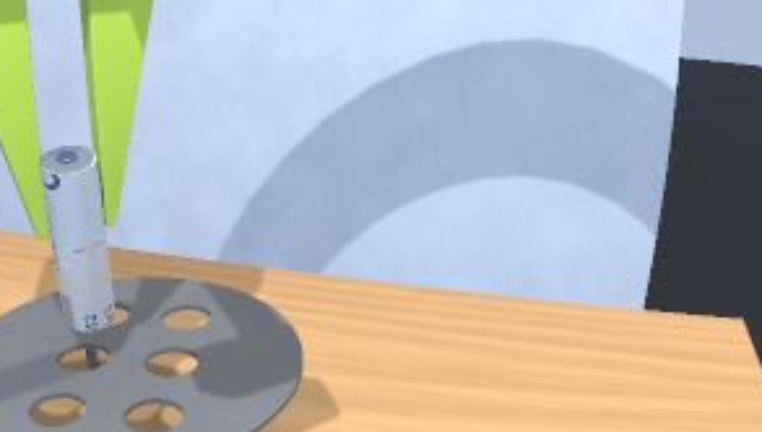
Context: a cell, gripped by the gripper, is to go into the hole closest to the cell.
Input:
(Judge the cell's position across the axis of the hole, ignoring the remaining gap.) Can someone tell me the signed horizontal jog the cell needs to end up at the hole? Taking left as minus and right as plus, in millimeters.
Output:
-4 mm

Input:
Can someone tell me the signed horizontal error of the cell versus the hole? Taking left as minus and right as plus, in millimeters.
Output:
+4 mm

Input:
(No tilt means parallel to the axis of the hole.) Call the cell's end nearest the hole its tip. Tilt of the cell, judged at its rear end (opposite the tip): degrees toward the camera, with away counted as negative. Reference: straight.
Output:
12°
